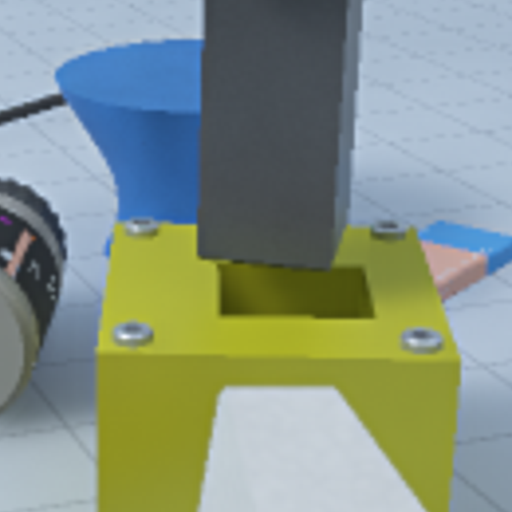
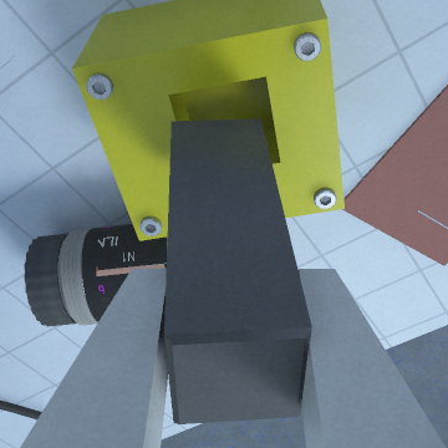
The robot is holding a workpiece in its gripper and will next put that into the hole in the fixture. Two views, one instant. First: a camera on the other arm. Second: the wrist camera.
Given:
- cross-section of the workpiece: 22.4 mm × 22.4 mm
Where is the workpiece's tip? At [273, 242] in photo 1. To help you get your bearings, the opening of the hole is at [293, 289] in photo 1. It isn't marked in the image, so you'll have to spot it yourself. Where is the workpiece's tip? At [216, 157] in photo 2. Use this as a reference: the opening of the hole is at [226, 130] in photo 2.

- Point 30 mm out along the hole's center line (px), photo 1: [300, 121]
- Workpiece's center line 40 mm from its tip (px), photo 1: [284, 18]
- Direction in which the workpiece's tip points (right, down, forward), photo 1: [0.06, 0.90, 0.44]
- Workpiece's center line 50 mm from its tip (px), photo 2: [229, 285]
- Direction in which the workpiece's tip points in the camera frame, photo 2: [-0.08, -0.62, 0.78]
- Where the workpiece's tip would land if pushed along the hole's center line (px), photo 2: [217, 143]
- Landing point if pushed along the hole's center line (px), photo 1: [272, 282]

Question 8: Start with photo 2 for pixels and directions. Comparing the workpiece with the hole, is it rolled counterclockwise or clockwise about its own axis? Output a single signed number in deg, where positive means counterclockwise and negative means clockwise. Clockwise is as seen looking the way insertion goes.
-11

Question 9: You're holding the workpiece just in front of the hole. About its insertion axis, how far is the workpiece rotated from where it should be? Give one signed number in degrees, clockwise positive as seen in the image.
+11°

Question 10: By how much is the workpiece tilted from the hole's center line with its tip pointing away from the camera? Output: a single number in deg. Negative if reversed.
+1

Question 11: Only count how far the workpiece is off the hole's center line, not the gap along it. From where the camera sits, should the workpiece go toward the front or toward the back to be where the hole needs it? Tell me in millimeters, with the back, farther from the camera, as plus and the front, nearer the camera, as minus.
-4.1 mm

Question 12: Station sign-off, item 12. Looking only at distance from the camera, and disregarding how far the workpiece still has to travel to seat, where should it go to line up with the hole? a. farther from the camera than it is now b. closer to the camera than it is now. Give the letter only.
b

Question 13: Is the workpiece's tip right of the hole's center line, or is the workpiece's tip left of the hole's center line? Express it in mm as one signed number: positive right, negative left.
-2.4

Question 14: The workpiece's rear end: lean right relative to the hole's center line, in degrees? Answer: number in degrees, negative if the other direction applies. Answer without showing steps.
+4
